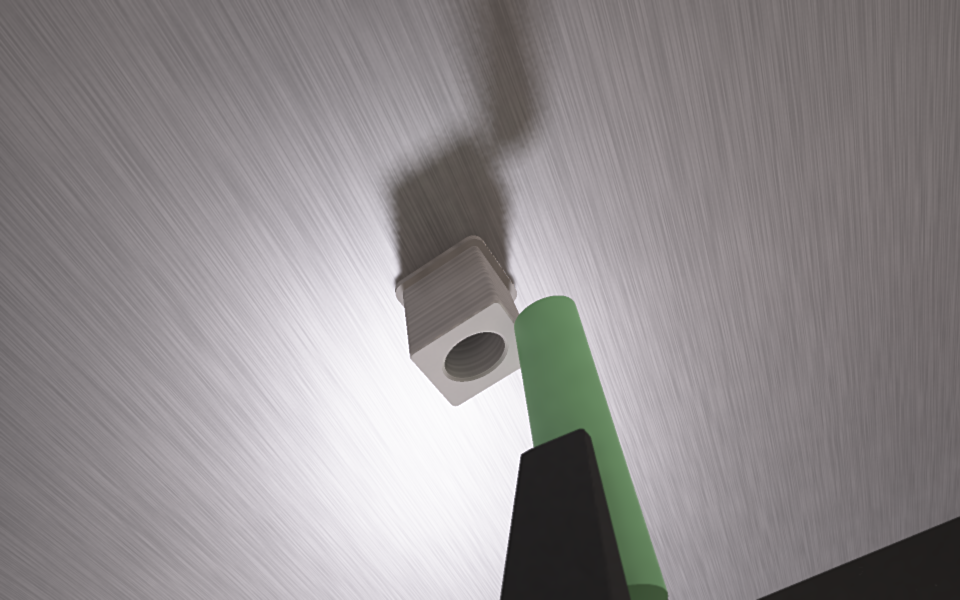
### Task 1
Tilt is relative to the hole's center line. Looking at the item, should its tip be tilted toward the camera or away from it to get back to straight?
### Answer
away

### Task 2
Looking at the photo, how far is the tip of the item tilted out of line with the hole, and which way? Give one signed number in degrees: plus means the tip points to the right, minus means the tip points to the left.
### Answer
8°

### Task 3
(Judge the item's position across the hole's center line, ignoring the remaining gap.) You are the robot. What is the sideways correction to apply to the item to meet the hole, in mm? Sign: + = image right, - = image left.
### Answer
-19 mm

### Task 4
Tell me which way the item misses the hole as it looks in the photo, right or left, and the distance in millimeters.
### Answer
Right, 19 millimeters

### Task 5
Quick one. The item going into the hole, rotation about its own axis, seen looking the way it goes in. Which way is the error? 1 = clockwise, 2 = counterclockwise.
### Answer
2

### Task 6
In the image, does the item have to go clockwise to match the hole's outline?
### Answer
Yes.

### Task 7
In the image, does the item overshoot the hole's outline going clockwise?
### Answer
No.

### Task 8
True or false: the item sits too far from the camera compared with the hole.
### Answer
False
